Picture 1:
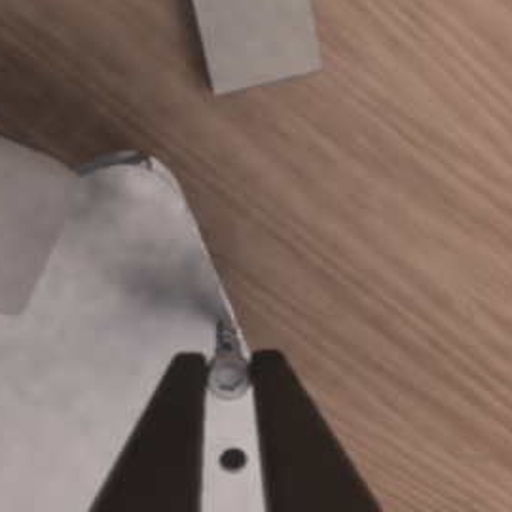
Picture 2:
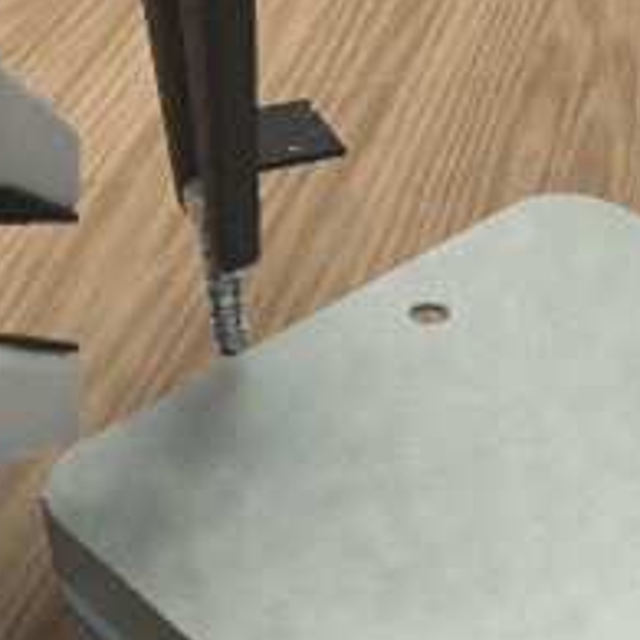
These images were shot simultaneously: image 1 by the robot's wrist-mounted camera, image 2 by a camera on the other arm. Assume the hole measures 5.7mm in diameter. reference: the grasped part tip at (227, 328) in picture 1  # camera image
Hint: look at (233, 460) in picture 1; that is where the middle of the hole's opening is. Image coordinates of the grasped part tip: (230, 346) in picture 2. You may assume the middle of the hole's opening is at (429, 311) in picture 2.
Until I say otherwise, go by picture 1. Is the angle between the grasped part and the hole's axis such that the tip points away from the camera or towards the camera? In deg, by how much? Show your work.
Tip at (227, 328)
20 mm back along its center line: (228, 362)
If it were straight, that would be at (236, 367)
The difference has a component of 7.0 px towards the camera
At about 5.1 px/mm, that's 7.0 / 5.1 = 1.4 mm
Its tail end leans asin(1.4 / 20) = 4° that way, so its tip points away from the camera
Final answer: 4 degrees away
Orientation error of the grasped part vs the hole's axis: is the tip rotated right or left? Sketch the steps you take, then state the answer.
Tip at (227, 328)
20 mm back along its center line: (228, 362)
If it were straight, that would be at (236, 367)
The difference has a component of 7.2 px left
At about 5.57 px/mm, that's 7.2 / 5.57 = 1.3 mm
Its tail end leans asin(1.3 / 20) = 4° that way, so its tip points right
Final answer: right
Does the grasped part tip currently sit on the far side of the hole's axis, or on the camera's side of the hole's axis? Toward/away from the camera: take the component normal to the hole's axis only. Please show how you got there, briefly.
Picture 1: tip at (227, 328), hole at (233, 460)
Picture 2: tip at (230, 346), hole at (429, 311)
Let g be the gap along the axis, d the offset away from picture 1's camera, and s the offset to the right in picture 1
s ≈ 4.5 mm
In picture 1 it looks -26.3 mm out along the axis: 0.51 g + 0.86 d - 0.02 s = -26.3
In picture 2 it looks -6.2 mm out along the axis: 0.82 g + 0.35 d + 0.46 s = -6.2
Solving: g = 3.9 mm, d = -32.8 mm
Final answer: camera's side
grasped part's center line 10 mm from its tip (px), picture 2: (224, 295)
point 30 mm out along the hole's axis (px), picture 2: (437, 138)
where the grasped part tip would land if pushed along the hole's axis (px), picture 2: (231, 366)
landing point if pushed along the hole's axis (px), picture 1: (225, 322)
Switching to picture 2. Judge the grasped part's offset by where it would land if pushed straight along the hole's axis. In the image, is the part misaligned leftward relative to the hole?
Yes
